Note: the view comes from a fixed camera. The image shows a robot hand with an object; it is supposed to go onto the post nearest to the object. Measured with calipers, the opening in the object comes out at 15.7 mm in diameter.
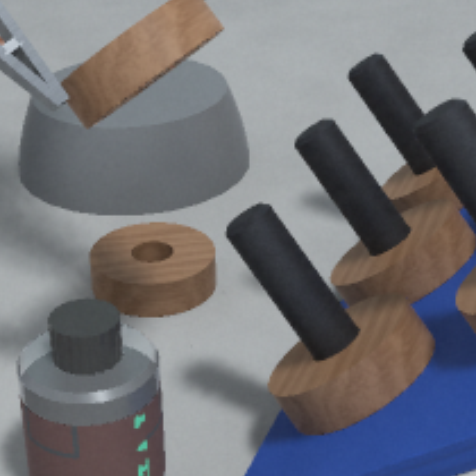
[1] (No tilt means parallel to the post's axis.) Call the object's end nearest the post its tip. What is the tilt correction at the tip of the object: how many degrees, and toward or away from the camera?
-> 5° away from the camera
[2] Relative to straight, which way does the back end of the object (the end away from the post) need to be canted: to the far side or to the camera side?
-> Camera side
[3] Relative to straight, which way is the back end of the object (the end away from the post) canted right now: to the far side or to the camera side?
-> Far side
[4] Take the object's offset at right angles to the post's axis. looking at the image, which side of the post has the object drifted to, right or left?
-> right
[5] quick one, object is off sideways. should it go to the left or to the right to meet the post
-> to the left
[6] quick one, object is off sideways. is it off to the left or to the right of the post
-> to the right
